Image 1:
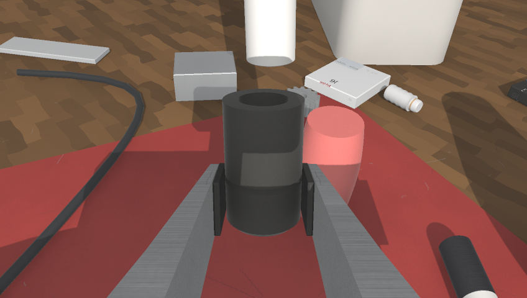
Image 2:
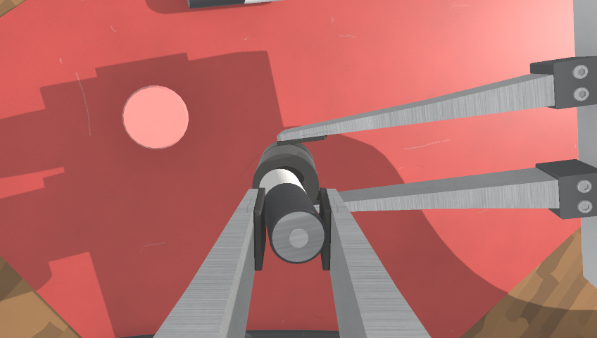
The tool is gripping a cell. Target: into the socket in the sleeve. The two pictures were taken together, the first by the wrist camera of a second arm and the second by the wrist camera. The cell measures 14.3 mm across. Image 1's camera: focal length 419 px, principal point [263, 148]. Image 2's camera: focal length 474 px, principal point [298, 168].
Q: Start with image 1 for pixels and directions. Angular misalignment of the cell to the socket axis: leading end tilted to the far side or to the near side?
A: Far side
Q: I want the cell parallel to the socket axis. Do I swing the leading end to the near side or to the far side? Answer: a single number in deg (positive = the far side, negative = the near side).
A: -7
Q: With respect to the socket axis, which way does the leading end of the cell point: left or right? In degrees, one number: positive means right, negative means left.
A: 1
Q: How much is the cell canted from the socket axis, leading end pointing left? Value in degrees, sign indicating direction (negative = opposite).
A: -1
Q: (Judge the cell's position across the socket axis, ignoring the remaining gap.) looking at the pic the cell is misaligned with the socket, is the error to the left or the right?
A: to the right
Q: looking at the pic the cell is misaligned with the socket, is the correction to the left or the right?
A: to the left
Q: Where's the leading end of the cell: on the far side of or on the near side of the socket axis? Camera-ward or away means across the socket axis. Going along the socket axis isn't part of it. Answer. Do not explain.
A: Far side
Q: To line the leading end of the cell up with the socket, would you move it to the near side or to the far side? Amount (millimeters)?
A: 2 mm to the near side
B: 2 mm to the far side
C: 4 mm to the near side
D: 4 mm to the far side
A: A
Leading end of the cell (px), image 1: [270, 59]
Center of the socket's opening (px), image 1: [263, 98]
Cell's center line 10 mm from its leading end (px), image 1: [270, 25]
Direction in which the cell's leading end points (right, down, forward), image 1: [0.02, 0.87, 0.49]
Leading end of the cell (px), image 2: [279, 188]
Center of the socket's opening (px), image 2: [285, 186]
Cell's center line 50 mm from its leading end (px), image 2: [298, 237]
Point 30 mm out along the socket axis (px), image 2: [284, 208]
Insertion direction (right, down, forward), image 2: [-0.01, -0.19, 0.98]
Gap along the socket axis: 11 mm
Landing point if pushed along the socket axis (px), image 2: [280, 181]
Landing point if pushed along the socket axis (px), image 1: [270, 97]
